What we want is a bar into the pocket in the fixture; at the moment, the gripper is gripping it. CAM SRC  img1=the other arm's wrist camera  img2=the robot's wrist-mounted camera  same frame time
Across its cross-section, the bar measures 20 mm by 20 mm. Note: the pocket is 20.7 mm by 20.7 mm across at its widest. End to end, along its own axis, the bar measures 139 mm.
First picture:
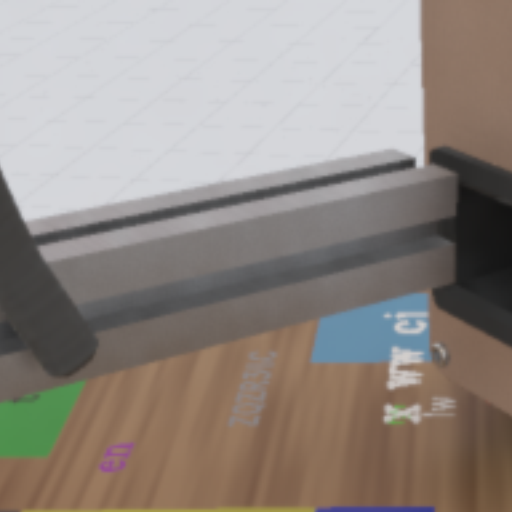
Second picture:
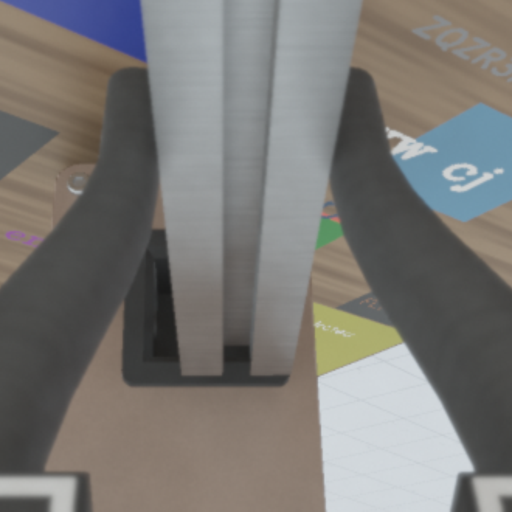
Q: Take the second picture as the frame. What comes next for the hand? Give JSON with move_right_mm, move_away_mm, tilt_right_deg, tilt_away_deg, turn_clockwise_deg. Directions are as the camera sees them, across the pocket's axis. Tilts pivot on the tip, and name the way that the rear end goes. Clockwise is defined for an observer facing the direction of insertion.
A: {"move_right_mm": -5.9, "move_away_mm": 7.4, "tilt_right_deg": 1, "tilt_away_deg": 3, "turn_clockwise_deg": 0}
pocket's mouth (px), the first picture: [480, 251]
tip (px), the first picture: [423, 215]
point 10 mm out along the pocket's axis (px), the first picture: [438, 264]
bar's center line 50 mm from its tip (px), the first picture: [189, 269]
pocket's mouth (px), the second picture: [205, 302]
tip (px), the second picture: [235, 322]
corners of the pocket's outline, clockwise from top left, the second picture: [154, 254], [256, 254], [259, 353], [152, 353]
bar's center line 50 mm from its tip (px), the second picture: [238, 213]
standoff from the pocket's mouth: 9.2 mm
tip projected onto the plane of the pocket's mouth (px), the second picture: [234, 340]
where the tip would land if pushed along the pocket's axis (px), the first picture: [462, 204]

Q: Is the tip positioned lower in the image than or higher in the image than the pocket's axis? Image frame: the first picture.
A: higher

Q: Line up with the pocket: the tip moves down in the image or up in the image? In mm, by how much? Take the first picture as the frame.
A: down, 9.4 mm
